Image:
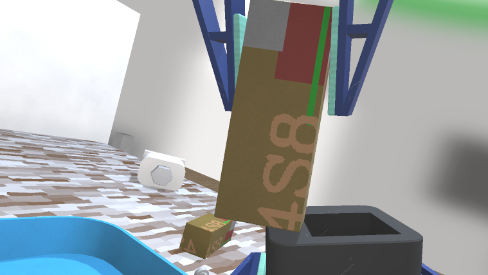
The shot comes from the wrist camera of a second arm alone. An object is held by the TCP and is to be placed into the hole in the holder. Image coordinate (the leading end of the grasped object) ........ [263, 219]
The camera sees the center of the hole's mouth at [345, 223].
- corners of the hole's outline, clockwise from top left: [299, 214], [370, 212], [401, 234], [312, 236]
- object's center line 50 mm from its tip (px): [290, 61]
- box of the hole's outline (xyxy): [299, 212, 401, 236]
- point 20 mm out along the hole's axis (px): [346, 164]
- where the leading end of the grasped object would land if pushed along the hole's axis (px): [263, 230]
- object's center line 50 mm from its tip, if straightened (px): [262, 53]

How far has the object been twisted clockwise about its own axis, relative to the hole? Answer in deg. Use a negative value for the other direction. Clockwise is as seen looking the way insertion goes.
12

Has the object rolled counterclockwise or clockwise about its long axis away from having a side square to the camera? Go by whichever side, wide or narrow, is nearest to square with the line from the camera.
clockwise

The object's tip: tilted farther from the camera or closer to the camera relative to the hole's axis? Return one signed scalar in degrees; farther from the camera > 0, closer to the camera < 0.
-7

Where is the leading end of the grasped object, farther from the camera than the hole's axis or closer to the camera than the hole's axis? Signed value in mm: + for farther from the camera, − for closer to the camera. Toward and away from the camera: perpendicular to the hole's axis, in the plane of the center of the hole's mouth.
-10

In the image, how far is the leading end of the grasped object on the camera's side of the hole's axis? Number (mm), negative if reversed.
10

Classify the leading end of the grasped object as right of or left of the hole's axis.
left

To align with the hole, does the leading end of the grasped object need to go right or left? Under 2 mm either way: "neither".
right

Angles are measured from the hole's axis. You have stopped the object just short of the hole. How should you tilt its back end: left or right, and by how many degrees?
Left, 9°

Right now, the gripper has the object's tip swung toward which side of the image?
Left

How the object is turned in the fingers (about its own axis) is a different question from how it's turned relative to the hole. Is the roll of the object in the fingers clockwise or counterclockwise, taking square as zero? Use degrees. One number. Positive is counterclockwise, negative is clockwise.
15
